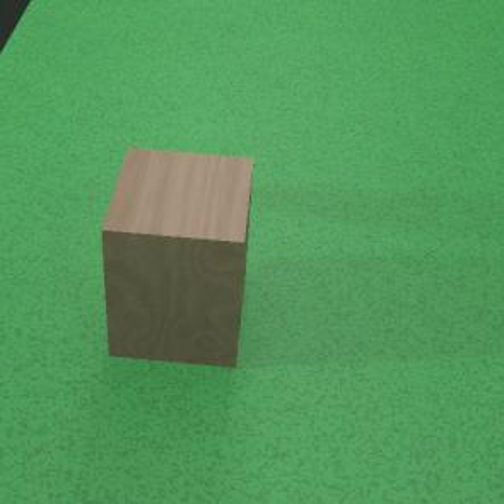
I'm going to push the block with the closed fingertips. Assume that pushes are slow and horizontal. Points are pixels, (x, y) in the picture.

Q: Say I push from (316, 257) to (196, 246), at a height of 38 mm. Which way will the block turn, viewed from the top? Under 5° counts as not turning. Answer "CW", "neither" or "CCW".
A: CW
